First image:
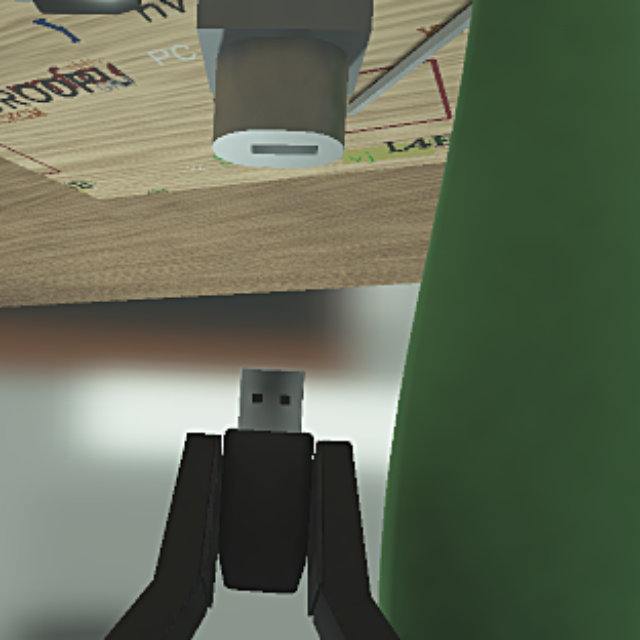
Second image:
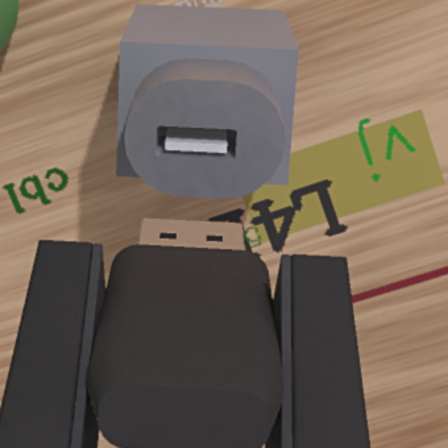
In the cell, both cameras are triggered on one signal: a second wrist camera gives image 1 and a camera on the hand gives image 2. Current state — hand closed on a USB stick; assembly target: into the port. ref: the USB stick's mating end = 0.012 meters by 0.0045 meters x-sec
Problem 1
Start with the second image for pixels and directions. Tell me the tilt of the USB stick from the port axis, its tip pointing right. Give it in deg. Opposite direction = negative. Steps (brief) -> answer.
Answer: Tip at (191, 237)
30 mm back along its center line: (186, 352)
If it were straight, that would be at (184, 351)
The difference has a component of 1.5 px right
At about 10.7 px/mm, that's 1.5 / 10.7 = 0.1 mm
Its rear end leans asin(0.1 / 30) = 0° that way
Answer: 0

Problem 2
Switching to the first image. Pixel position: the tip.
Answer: (272, 369)

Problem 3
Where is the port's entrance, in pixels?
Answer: (284, 149)

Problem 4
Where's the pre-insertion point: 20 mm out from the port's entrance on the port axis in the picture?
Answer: (278, 256)

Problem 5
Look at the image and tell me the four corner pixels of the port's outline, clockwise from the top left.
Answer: (250, 144), (318, 145), (316, 155), (251, 153)

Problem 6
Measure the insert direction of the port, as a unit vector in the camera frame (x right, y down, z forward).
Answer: [0.05, -1.00, -0.05]

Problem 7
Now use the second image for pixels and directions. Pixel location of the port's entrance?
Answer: (196, 143)

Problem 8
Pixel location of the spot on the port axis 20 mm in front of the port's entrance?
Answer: (194, 182)

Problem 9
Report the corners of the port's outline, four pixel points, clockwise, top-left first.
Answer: (156, 125), (237, 129), (235, 160), (155, 156)

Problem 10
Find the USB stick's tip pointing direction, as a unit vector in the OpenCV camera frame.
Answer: [0.08, -0.30, 0.95]

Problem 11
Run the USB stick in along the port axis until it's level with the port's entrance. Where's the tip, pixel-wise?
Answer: (196, 143)

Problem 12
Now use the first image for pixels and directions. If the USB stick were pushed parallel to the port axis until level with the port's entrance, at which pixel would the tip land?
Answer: (284, 149)
